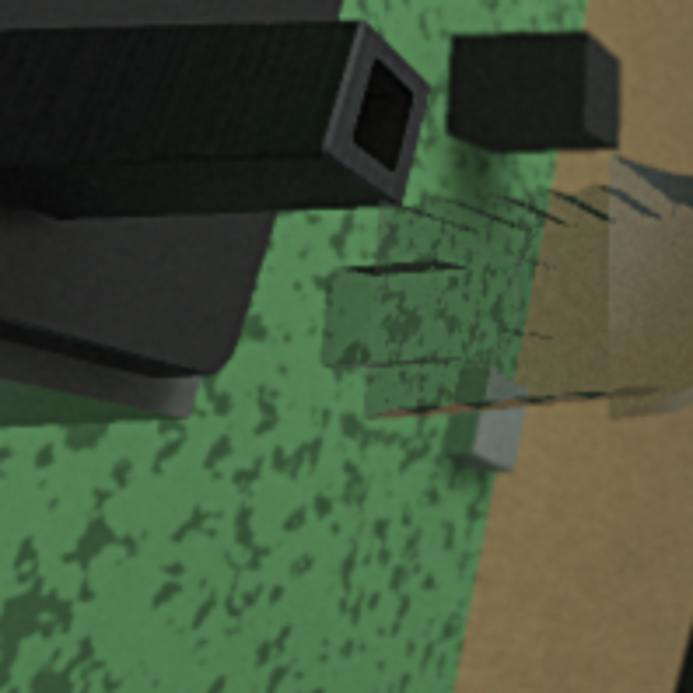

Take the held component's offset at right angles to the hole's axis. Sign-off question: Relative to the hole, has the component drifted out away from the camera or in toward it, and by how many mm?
In toward the camera, 7.5 mm

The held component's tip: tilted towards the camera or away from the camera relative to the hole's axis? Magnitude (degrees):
towards, 1°

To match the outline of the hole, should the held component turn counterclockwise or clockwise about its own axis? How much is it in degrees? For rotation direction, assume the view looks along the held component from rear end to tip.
clockwise, 11°

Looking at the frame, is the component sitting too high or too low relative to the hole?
Too low

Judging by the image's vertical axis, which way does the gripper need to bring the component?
Up

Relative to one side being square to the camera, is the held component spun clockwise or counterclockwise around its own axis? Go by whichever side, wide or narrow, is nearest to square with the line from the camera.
clockwise
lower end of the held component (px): [346, 319]
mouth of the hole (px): [385, 115]
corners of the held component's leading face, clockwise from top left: [327, 270], [370, 278], [363, 366], [319, 365]
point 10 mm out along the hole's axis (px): [481, 112]
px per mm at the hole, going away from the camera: 5.8

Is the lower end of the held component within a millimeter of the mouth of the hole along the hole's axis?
yes
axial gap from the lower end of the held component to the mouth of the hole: 0.3 mm
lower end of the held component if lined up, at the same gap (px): [388, 115]
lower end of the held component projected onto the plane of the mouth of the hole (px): [342, 320]
